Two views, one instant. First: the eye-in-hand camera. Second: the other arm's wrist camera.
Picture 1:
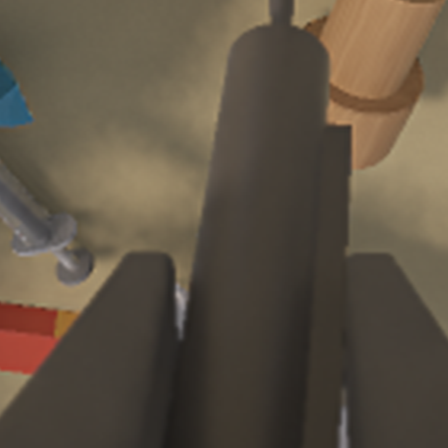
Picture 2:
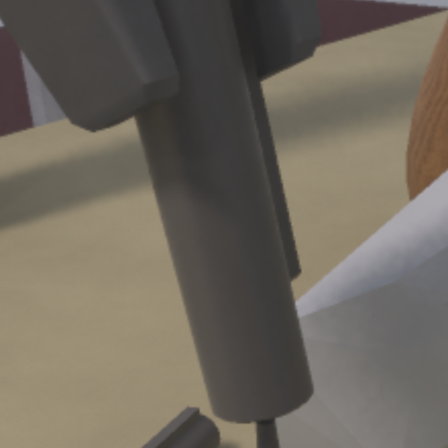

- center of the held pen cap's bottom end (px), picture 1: [279, 62]
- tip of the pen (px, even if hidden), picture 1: [281, 44]
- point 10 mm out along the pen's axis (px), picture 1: [282, 120]
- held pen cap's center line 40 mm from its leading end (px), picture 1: [239, 409]
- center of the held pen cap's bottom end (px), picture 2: [263, 401]
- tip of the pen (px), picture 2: [265, 420]
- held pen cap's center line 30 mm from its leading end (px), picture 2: [187, 84]
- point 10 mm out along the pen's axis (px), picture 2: [255, 324]
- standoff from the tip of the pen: 2.2 mm
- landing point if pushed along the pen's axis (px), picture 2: [265, 421]
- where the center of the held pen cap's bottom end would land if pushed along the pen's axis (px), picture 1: [279, 46]
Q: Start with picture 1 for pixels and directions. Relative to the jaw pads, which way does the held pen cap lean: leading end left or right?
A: right
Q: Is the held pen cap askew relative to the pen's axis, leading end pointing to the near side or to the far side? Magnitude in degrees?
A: far side, 6°
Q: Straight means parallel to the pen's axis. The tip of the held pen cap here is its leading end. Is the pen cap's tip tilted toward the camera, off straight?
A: No.
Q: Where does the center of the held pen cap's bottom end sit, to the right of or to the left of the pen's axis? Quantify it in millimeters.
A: left, 0.2 mm
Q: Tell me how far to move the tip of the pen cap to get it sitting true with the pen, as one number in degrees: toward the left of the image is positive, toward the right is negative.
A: 4°
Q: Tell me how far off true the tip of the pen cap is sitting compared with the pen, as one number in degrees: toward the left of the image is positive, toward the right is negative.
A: -4°
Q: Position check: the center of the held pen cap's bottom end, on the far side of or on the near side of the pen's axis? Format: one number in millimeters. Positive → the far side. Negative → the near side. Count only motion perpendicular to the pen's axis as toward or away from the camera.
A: +0.2
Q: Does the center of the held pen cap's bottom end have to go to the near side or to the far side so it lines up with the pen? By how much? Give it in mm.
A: near side, 0.2 mm
